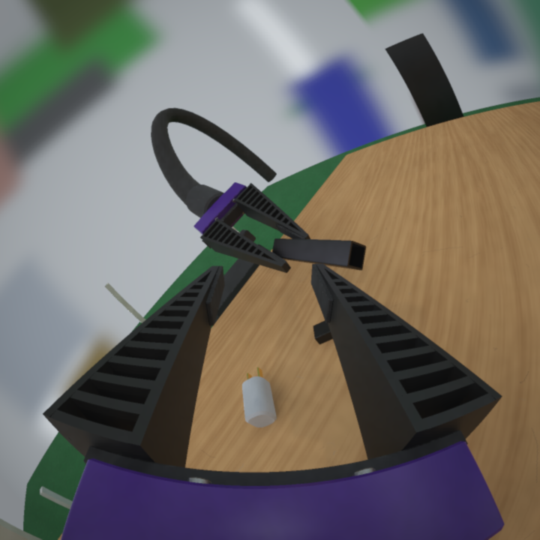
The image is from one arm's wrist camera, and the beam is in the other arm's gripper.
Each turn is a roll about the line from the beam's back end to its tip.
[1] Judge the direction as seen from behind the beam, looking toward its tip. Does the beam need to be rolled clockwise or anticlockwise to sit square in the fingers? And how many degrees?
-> 29 degrees anticlockwise
